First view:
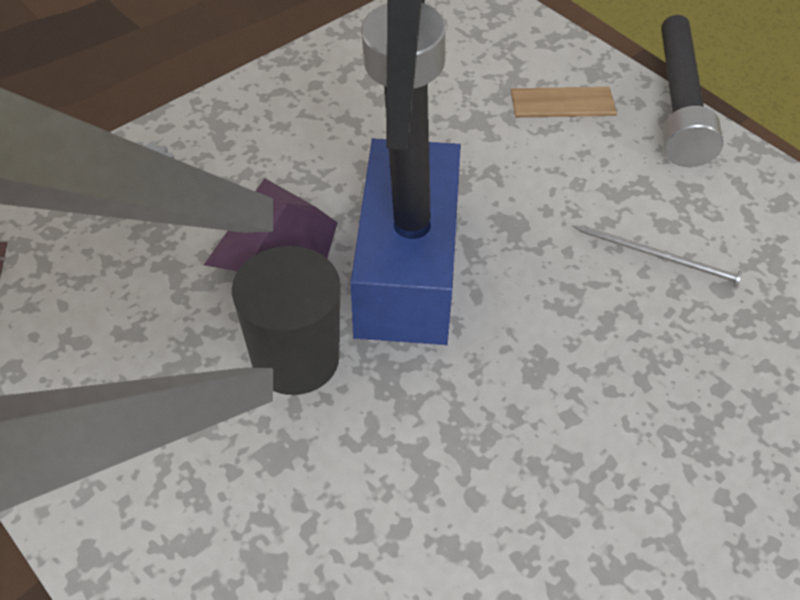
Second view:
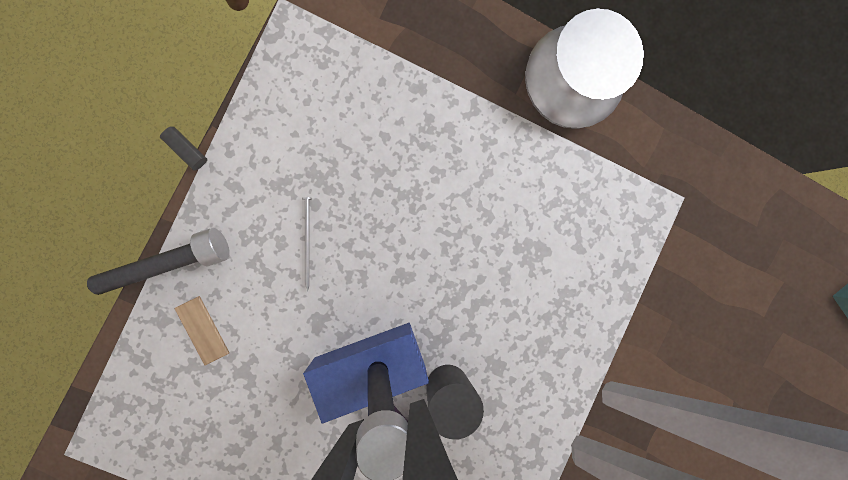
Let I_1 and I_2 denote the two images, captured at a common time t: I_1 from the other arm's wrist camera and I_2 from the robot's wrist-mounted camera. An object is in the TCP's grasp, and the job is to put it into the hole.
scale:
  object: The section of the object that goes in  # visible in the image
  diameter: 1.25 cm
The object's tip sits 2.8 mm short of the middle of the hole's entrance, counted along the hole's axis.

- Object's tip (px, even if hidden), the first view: (412, 219)
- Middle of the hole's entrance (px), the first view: (412, 224)
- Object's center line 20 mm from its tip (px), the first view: (410, 179)
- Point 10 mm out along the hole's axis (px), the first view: (412, 204)
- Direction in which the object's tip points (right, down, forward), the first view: [0.04, 0.56, 0.83]
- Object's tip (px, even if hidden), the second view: (377, 373)
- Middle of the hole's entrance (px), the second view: (377, 371)
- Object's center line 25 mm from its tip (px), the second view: (379, 391)
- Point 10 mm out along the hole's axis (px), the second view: (376, 378)
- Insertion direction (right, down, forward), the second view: [-0.07, -0.01, 1.00]
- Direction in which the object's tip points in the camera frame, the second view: [-0.16, -0.03, 0.99]
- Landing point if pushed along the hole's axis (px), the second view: (378, 371)
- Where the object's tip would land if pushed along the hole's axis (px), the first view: (412, 225)
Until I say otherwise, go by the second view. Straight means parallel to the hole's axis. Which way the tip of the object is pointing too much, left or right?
It points too much to the left.
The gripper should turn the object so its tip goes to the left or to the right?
So the tip goes to the right.
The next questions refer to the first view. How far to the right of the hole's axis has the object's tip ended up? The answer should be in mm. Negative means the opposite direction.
0.0
